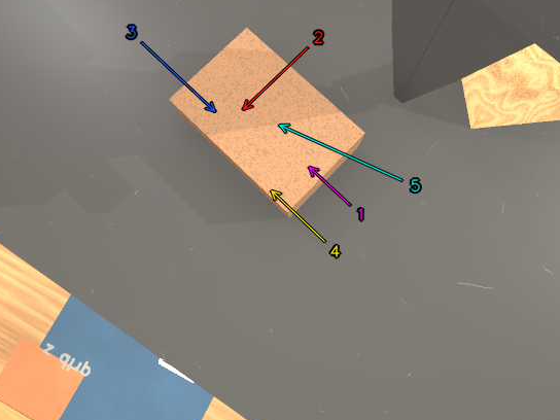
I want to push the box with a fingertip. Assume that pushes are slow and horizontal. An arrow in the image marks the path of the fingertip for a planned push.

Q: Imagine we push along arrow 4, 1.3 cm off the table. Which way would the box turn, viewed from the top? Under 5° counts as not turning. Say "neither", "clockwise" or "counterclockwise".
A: clockwise
